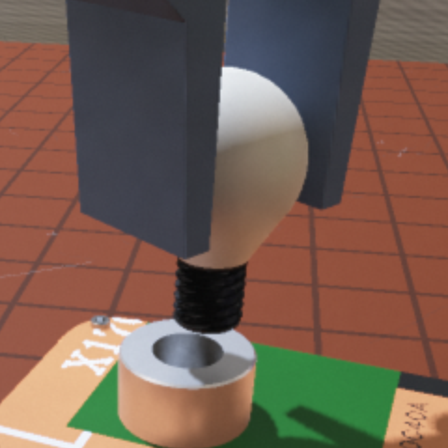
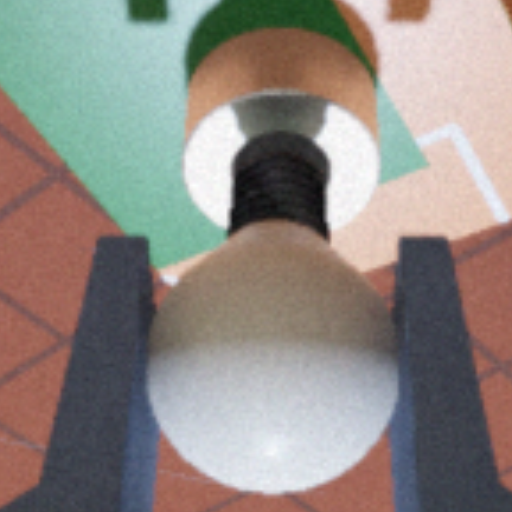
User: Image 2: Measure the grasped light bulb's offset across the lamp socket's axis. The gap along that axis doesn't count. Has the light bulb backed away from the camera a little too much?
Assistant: No
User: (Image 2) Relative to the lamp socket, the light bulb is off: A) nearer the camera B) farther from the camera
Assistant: A
